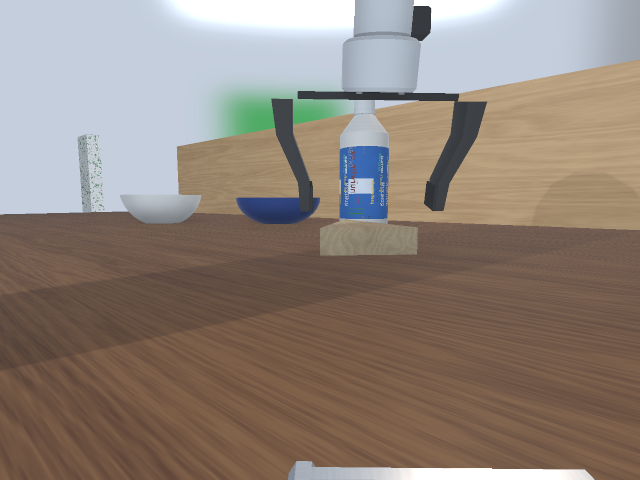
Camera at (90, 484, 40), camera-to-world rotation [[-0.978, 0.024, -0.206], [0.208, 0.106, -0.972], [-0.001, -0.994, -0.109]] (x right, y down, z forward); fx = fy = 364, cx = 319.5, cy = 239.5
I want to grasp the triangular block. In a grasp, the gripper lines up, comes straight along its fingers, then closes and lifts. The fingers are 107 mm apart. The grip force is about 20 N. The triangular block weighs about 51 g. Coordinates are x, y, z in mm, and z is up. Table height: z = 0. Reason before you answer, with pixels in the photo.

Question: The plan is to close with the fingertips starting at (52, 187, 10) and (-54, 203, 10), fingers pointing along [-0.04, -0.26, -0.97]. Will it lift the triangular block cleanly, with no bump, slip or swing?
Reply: Open fingertips: (290, 236) and (417, 235)
Their height above the table: 10 mm
Way in: clear.
The fingers overlap it by 13 mm from their tips.
Width at the pads: 55 mm
Once gripped, the pads press on it about 15° from head-on.
Weight: about 51 g
Center of mass: (359, 236)
The pads can hold that.
Answer: Yes
